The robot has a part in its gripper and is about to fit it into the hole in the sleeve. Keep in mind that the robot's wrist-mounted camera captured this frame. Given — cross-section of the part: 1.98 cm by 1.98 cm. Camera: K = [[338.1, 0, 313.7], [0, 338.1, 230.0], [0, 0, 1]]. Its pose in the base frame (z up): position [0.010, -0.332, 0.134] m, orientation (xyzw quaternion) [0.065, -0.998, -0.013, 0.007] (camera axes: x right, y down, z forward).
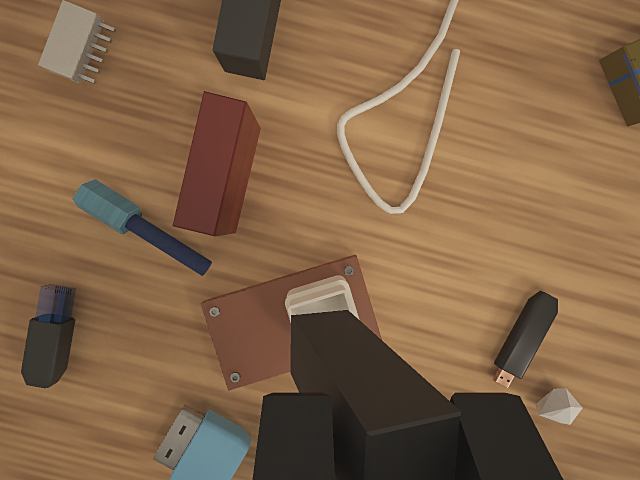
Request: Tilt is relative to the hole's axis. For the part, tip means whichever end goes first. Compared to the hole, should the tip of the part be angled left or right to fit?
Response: Right.
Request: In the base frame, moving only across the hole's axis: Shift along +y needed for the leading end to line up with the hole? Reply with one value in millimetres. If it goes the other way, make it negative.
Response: 2
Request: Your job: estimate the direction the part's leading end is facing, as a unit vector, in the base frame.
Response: [0.30, -0.07, -0.95]
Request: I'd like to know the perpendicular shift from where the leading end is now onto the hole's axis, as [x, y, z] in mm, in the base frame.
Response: [-3.4, 1.8, 0.0]
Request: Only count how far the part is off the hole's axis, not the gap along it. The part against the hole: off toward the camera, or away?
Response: toward the camera
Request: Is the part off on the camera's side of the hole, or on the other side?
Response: the camera's side
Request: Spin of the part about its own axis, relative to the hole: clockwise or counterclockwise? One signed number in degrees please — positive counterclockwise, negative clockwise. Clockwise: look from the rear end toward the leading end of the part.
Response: -17
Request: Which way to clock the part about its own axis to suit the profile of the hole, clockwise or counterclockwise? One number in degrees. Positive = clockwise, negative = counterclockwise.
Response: -17
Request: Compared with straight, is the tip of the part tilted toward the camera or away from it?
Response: The tip is tilted 9° toward the camera.
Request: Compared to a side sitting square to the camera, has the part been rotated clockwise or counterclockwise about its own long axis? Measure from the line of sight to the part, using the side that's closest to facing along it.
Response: Clockwise
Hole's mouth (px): [325, 327]
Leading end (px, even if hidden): [319, 340]
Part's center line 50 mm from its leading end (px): [400, 452]
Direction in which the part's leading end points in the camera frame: [-0.30, -0.14, 0.94]
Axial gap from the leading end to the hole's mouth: 21 mm
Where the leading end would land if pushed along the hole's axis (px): [317, 321]
